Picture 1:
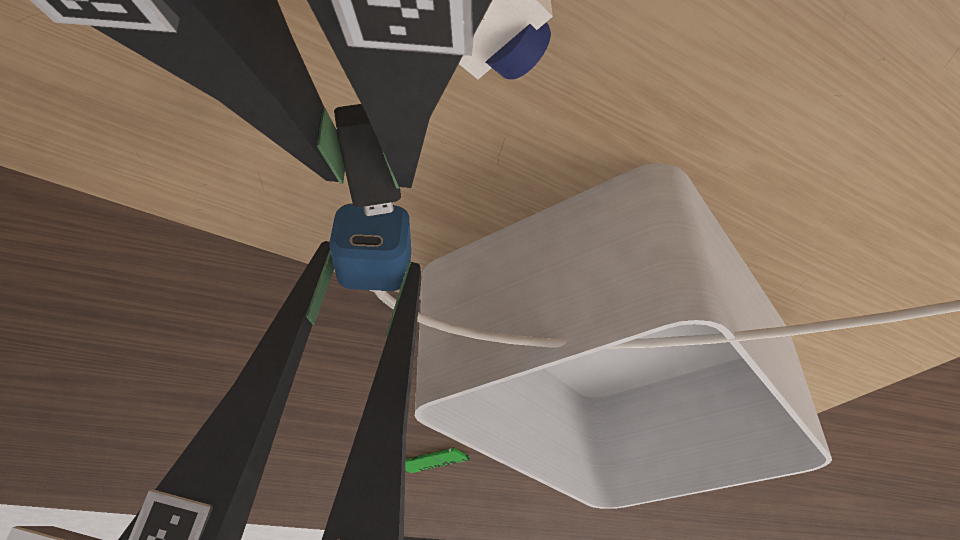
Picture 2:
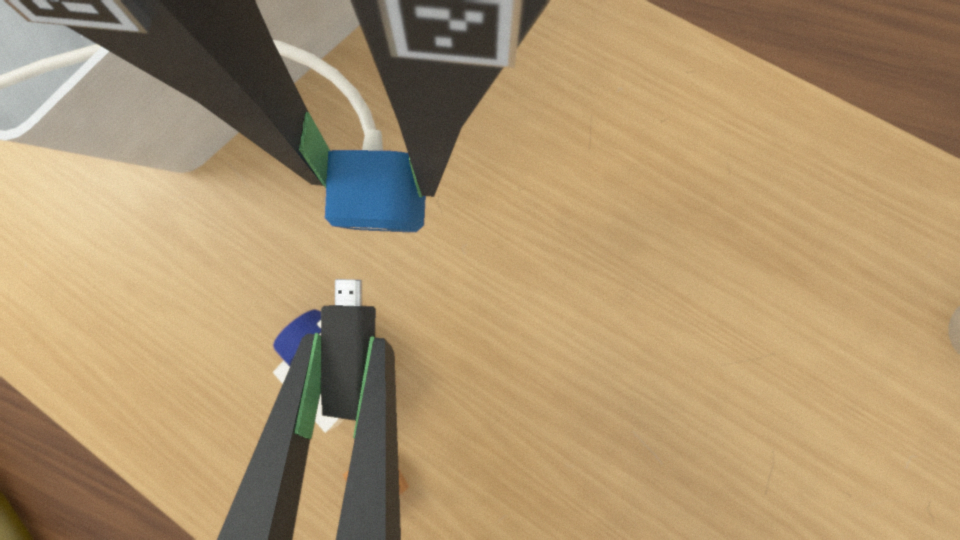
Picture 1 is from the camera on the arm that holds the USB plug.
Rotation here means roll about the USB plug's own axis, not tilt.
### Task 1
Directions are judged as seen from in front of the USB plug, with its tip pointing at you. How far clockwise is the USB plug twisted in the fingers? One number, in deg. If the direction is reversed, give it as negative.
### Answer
+17
